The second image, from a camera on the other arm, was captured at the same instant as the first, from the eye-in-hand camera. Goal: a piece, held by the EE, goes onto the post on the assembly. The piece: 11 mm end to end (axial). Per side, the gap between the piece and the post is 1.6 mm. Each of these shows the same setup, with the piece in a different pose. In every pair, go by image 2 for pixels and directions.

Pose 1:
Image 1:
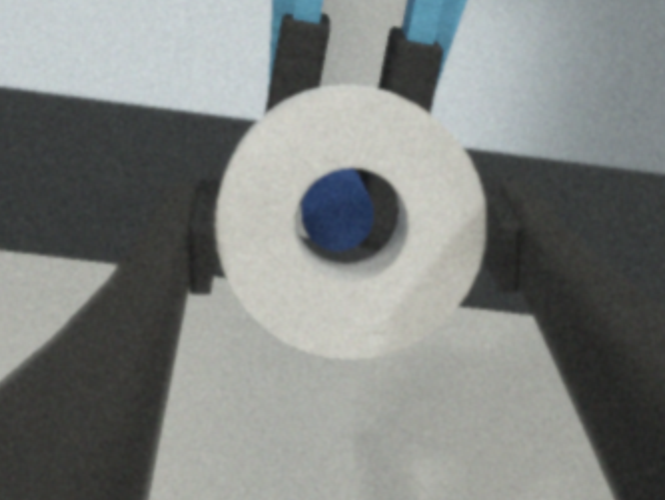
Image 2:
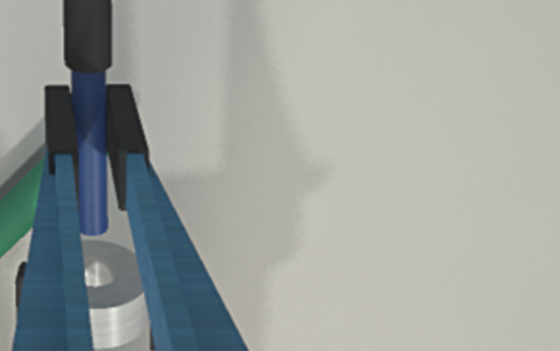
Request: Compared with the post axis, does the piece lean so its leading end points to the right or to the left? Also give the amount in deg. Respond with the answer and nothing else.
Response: 1 degree left
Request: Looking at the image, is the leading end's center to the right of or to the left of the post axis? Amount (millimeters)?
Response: 0.4 mm right
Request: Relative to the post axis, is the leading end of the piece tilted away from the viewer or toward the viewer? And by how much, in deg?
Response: 0 degrees
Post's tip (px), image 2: (91, 226)
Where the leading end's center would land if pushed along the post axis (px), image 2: (92, 230)
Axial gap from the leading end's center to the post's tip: 11.7 mm

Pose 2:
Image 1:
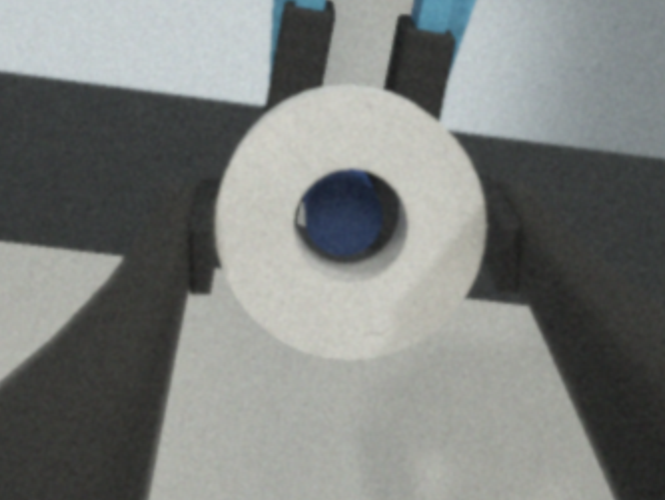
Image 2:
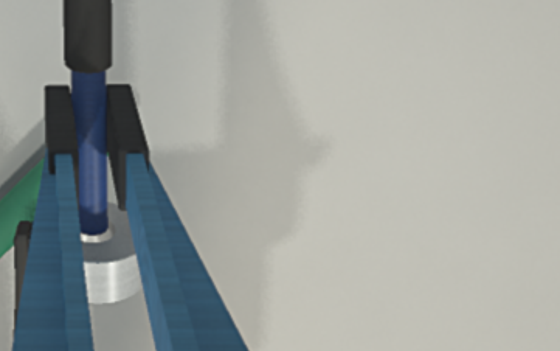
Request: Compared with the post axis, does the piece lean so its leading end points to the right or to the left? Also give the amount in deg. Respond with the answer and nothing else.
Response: 0 degrees
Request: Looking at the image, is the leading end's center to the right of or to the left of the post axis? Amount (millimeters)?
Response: 0.3 mm right
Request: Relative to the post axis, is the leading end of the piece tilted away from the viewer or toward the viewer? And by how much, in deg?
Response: 0 degrees
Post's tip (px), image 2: (91, 226)
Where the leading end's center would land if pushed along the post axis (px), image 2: (92, 227)
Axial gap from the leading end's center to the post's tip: 0.2 mm

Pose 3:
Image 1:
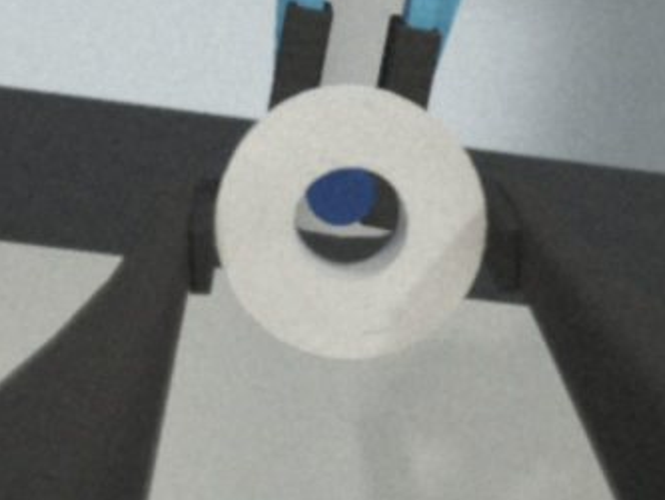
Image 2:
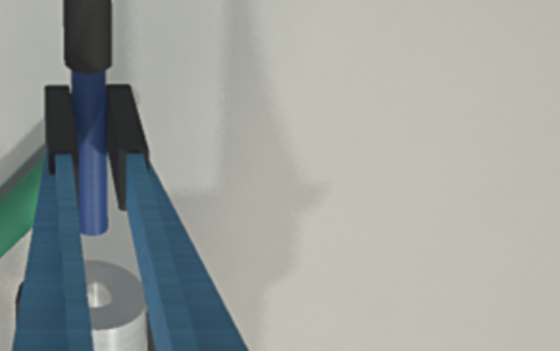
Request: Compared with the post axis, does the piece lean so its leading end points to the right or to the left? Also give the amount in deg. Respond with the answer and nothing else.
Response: 0 degrees
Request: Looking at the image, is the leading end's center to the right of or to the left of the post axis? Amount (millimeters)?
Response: 0.0 mm
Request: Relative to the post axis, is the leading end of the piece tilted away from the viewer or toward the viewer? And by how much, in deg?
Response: 0 degrees
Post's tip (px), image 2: (91, 226)
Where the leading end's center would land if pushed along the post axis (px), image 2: (91, 226)
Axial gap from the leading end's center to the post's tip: 19.3 mm
